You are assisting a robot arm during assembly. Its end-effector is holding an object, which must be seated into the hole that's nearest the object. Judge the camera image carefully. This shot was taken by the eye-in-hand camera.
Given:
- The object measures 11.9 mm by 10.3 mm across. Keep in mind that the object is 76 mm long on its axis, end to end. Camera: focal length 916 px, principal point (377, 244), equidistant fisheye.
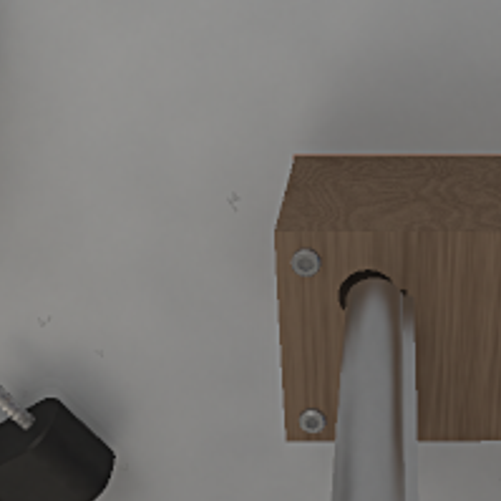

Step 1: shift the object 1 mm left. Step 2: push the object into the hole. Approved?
No. Swing the object's rear end 8° towards the camera, pivoting on its leading end. Then make that move, and guide it straight in.
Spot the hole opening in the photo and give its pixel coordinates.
(367, 296)
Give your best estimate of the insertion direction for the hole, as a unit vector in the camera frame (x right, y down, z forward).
[0.00, -0.40, 0.92]
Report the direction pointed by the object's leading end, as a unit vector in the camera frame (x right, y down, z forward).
[0.02, -0.53, 0.85]
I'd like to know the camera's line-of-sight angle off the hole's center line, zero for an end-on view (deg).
27
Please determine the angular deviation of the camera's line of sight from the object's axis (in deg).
35
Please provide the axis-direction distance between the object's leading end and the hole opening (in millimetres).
2
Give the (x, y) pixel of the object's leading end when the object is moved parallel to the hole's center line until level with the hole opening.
(375, 294)
